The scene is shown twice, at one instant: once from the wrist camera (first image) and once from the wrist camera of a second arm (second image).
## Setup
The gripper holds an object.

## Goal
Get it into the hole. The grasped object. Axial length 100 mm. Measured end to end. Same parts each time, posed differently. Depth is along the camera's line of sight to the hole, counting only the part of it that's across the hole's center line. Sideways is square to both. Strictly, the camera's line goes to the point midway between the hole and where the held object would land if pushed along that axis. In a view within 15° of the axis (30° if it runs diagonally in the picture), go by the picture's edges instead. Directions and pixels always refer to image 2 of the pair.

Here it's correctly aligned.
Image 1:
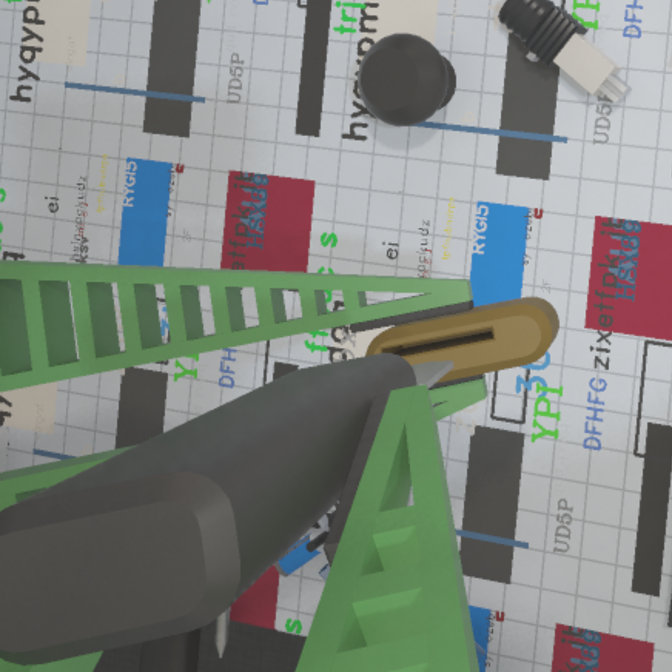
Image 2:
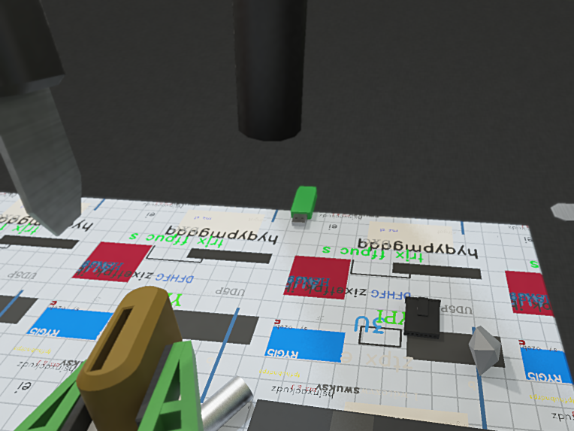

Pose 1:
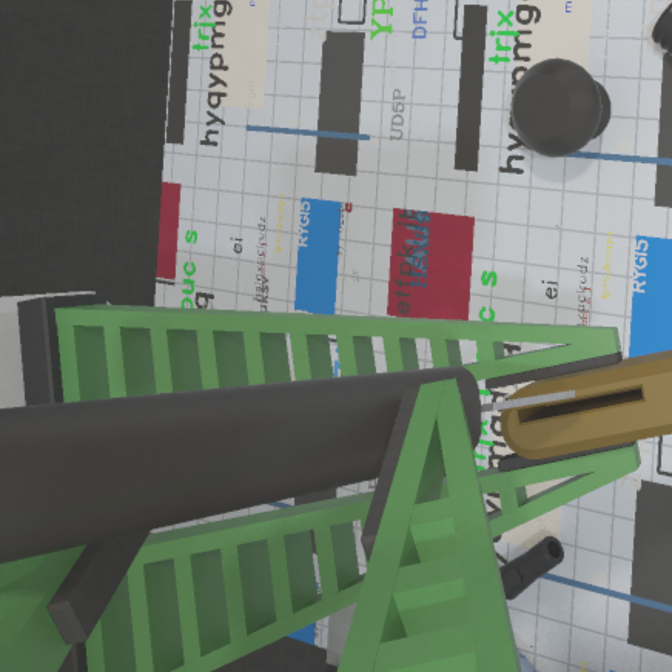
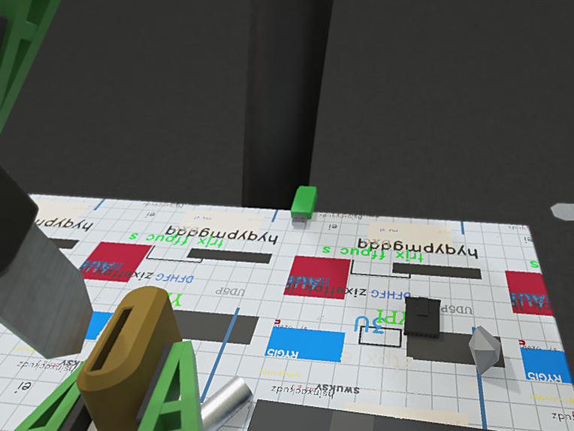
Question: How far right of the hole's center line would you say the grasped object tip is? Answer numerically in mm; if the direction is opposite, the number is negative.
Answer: -5
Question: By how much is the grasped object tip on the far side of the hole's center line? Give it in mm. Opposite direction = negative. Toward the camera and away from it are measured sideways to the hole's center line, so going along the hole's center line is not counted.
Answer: -2
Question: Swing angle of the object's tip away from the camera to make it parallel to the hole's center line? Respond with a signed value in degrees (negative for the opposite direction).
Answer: -13
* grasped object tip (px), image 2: (86, 331)
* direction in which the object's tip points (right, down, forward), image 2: [0.16, 0.72, 0.67]
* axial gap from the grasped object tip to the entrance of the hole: 5 mm

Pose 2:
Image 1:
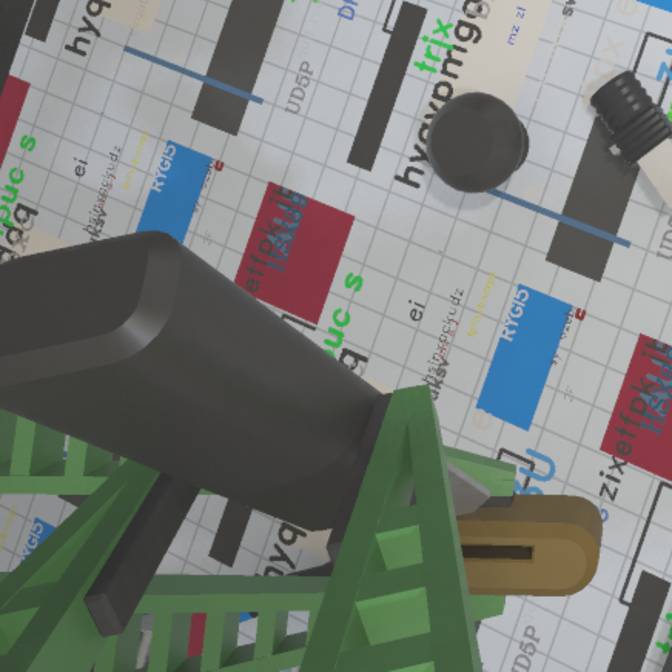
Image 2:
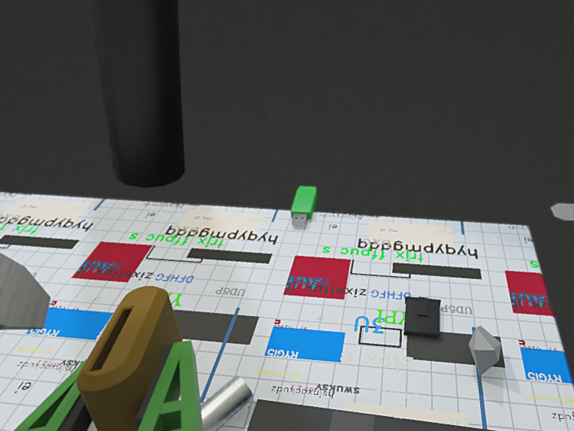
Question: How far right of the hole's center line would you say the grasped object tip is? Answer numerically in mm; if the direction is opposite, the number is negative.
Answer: -11
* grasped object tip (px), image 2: (46, 312)
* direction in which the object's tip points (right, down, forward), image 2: [0.51, 0.62, 0.59]
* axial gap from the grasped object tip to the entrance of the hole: 12 mm
